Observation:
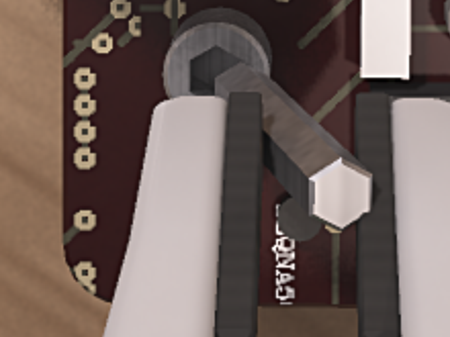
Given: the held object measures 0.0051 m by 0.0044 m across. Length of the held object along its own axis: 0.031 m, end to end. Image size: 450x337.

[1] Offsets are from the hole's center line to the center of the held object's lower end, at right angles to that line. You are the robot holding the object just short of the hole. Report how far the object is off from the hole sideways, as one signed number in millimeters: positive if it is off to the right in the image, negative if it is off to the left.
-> +2.2 mm
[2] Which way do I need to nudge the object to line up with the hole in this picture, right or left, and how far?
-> Left, 2.2 mm
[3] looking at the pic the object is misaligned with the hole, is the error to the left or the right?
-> to the right
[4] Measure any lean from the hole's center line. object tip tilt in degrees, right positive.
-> -14.8
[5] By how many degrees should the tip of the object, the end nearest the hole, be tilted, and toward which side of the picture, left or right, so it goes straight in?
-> 14.8° to the right
